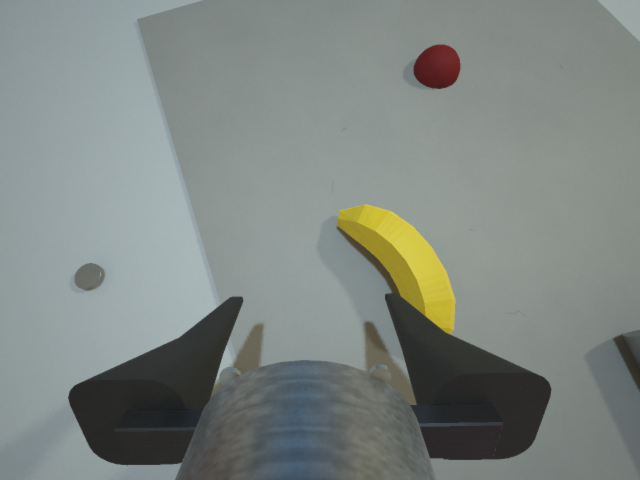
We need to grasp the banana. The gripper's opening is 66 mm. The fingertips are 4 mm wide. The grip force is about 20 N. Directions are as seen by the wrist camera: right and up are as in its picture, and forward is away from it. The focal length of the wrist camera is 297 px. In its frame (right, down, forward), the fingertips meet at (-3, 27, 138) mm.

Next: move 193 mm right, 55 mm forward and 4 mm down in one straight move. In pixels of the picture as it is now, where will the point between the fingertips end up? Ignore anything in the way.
(612, 287)

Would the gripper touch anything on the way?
No

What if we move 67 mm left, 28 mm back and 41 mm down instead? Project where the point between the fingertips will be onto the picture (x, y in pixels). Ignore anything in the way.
(131, 423)

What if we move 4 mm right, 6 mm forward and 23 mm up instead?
(321, 247)

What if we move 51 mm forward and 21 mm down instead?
(315, 315)

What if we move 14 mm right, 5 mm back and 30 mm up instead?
(344, 232)

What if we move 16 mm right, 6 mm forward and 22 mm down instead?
(346, 339)

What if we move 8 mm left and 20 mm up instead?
(295, 254)

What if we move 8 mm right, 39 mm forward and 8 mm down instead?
(328, 299)

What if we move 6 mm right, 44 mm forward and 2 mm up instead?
(325, 281)
